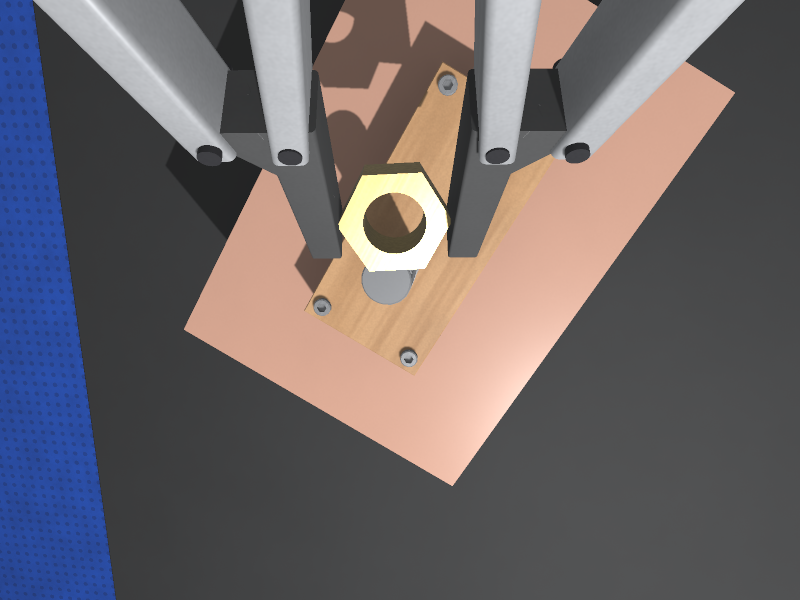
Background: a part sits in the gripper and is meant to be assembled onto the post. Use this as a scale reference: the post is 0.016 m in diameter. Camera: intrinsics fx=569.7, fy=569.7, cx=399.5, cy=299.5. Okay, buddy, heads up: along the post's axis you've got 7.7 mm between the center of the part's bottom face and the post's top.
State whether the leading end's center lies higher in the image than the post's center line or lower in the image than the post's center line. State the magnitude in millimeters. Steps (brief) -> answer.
Leading end at (394, 209), post at (386, 280)
Gap along the axis ≈ 7.7 mm
Pushed straight on, it lands at (397, 206)
Its miss has a component of 74.0 px up in the image
Scale that way ≈ 3.34 px/mm
Offset = 74.0 / 3.34 = 22.2 mm
Final answer: higher, 22.2 mm

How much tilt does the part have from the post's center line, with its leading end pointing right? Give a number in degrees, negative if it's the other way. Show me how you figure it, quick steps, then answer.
Leading end at (394, 209)
10 mm back along its center line: (394, 219)
If it were straight, that would be at (389, 213)
The difference has a component of 4.5 px right
At about 3.78 px/mm, that's 4.5 / 3.78 = 1.2 mm
Its tail end leans asin(1.2 / 10) = 7° that way, so its leading end points left
Final answer: -7

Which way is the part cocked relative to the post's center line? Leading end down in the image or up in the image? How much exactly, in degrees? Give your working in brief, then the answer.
Leading end at (394, 209)
10 mm back along its center line: (394, 219)
If it were straight, that would be at (389, 213)
The difference has a component of 6.5 px down in the image
At about 3.83 px/mm, that's 6.5 / 3.83 = 1.7 mm
Its tail end leans asin(1.7 / 10) = 10° that way, so its leading end points up in the image
Final answer: up, 10 deg
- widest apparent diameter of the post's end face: 48 px
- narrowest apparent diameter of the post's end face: 46 px
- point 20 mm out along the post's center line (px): (376, 297)
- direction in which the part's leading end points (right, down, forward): [-0.01, -0.42, 0.91]
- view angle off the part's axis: 16 deg
